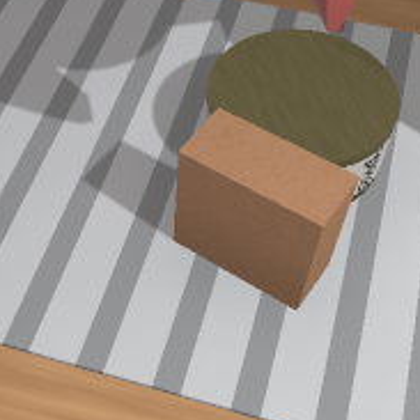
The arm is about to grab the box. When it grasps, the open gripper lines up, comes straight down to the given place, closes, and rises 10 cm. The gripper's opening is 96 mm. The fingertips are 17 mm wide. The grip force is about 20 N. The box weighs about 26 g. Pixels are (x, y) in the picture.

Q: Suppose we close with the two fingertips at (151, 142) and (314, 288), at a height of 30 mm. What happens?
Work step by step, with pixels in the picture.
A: Way in: clear.
The fingers overlap it by 28 mm from their tips.
Width at the pads: 64 mm
Once gripped, the pads press on it about 5° from head-on.
Weight: about 26 g
Center of mass: (258, 211), 11 mm horizontally from the middle of where it's gripped
The pads can hold that.
Answer: It's held firmly, and lifts cleanly.
